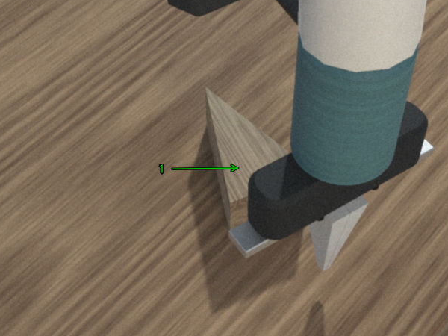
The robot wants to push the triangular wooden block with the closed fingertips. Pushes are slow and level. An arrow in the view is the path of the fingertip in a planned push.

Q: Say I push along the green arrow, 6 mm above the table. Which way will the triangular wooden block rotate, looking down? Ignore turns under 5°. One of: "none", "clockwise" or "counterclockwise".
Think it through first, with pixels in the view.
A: The push goes from [172, 168] to [237, 168].
In the view, it goes mostly right.
The center of mass is at [247, 169]. Projected to the push's height, it's at [247, 181].
The push's line passes above the center of mass.
Pushing right, above the center of mass, turns it clockwise.
Answer: clockwise
